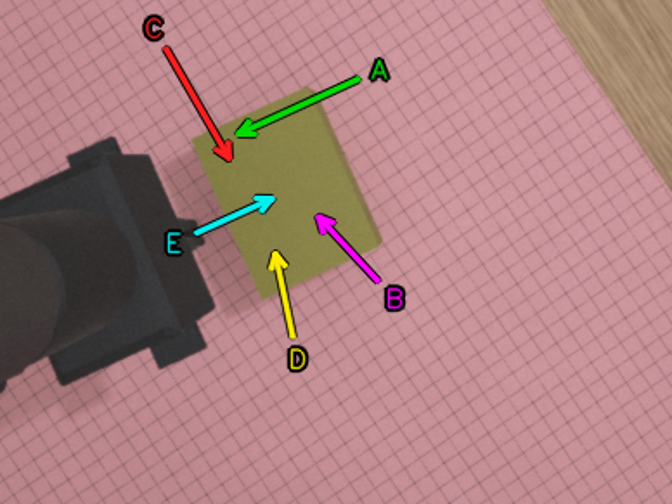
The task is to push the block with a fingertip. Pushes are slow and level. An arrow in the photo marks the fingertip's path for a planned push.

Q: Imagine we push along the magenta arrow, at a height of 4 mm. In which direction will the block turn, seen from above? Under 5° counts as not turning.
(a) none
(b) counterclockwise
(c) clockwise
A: a
